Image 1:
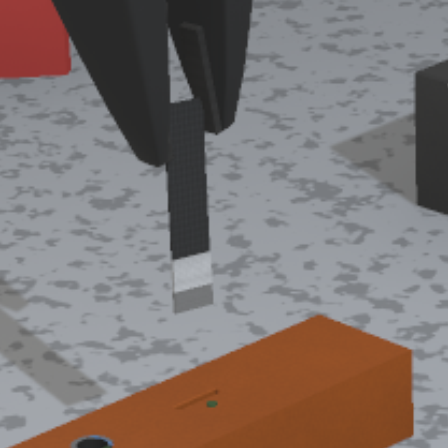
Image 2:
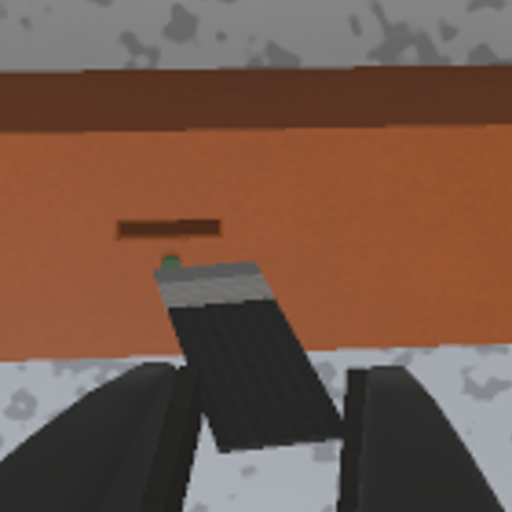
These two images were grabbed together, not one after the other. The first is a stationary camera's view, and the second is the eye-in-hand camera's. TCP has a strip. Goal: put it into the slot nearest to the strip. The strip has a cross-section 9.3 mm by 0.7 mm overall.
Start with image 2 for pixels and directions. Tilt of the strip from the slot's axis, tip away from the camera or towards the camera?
away
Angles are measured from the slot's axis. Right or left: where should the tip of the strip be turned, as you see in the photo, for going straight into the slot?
right
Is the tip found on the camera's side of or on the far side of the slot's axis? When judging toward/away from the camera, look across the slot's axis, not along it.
camera's side
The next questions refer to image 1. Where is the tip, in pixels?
[193, 308]
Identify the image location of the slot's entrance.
[197, 398]
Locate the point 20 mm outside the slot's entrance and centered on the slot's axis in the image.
[191, 300]
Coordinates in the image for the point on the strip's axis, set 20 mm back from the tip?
[187, 202]
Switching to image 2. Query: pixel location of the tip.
[204, 268]
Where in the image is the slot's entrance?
[169, 229]
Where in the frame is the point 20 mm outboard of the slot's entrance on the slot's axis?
[171, 321]
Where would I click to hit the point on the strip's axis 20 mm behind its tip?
[240, 346]
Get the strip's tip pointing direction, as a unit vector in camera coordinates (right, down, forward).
[-0.24, -0.43, 0.87]
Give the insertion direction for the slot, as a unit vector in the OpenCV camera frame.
[-0.12, -0.55, 0.82]
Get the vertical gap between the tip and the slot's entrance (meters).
0.0163
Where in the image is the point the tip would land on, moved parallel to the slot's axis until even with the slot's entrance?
[200, 198]
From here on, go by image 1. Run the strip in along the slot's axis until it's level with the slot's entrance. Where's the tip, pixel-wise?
[198, 388]
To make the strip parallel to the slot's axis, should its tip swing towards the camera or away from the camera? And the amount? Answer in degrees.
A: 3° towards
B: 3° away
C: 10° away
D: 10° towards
C
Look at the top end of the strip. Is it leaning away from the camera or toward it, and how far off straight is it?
Away from the camera, 10 degrees
